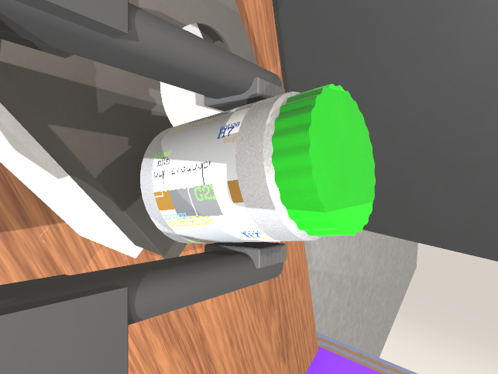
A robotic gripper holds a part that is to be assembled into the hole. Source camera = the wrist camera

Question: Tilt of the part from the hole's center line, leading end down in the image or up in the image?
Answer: down

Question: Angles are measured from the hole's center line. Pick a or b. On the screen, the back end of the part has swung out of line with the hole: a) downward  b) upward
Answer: b

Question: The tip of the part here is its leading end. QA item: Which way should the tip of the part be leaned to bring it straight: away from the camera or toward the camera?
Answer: The tip should be leaned 3.9° toward the camera.

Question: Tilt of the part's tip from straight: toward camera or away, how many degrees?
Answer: Away, 3.9°

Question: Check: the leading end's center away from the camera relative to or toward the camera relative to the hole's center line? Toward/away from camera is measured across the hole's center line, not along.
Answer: toward

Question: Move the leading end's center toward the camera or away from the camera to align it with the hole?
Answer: away

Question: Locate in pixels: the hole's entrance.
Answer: [203, 84]

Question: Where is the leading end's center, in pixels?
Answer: [185, 184]

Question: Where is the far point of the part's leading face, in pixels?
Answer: [221, 183]

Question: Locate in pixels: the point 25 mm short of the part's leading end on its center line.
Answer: [230, 177]

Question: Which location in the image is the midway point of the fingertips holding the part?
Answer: [258, 175]

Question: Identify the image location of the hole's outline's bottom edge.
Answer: [197, 141]

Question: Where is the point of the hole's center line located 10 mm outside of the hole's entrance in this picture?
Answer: [219, 85]

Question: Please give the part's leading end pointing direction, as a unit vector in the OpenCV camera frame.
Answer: [-0.78, 0.10, 0.62]

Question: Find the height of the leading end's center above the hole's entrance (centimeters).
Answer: 1.41

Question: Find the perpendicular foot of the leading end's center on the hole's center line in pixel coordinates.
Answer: [226, 85]

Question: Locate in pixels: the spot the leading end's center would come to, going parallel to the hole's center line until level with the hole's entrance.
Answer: [162, 179]
